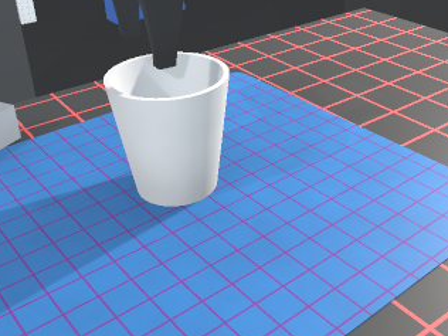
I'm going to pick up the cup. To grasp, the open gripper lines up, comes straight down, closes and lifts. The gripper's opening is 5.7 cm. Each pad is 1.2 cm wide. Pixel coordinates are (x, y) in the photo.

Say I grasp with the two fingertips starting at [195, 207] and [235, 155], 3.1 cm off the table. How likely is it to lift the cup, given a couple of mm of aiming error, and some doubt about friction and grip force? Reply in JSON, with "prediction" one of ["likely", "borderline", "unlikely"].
{"prediction": "unlikely"}
